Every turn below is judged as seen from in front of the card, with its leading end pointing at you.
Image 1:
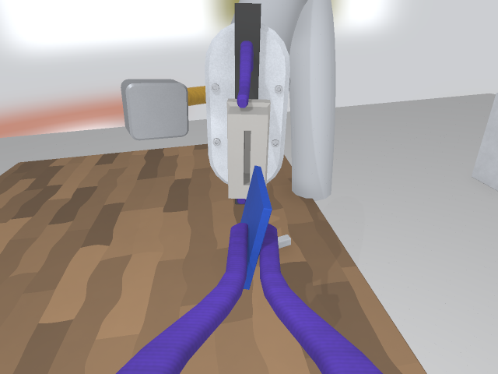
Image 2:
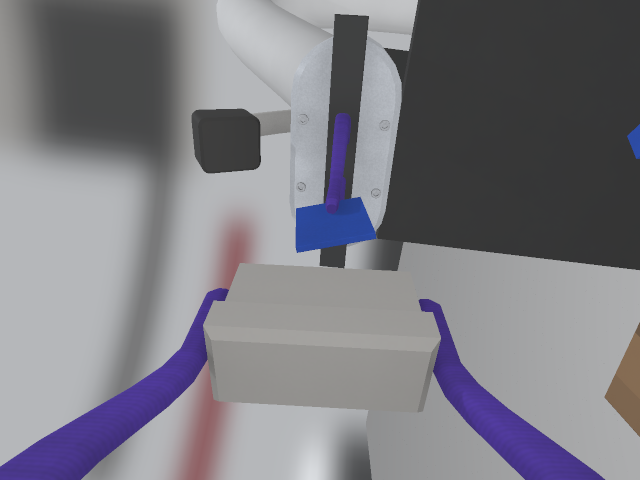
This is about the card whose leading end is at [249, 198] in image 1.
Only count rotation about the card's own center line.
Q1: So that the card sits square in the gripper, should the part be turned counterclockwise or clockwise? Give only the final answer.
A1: Clockwise
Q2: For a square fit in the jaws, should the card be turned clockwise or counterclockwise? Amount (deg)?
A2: Clockwise, 13°
